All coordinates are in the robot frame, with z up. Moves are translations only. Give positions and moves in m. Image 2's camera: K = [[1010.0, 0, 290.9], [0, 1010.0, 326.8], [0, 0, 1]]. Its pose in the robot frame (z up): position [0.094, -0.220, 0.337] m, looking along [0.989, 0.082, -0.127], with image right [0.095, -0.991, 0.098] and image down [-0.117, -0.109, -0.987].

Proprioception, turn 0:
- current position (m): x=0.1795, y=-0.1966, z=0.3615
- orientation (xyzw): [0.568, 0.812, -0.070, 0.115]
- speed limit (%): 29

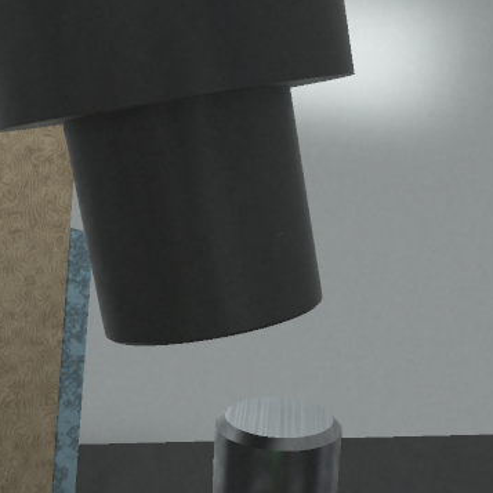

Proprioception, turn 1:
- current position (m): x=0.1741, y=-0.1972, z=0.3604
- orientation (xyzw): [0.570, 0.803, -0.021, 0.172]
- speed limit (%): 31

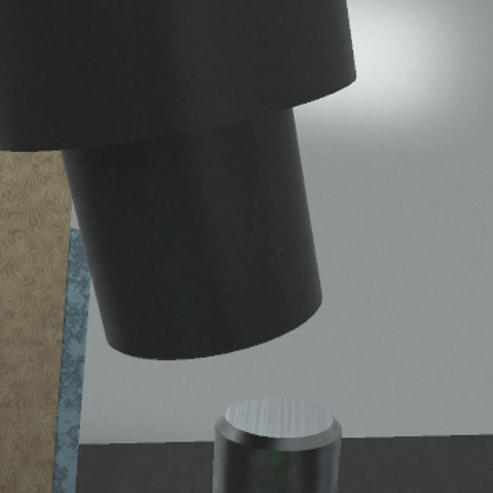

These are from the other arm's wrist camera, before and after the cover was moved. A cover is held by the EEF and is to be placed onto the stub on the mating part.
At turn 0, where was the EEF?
x=0.1795, y=-0.1966, z=0.3615

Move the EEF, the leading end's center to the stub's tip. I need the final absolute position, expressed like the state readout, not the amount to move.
x=0.1810, y=-0.2034, z=0.3504

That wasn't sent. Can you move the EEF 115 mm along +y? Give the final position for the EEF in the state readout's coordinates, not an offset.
x=0.1741, y=-0.0822, z=0.3604
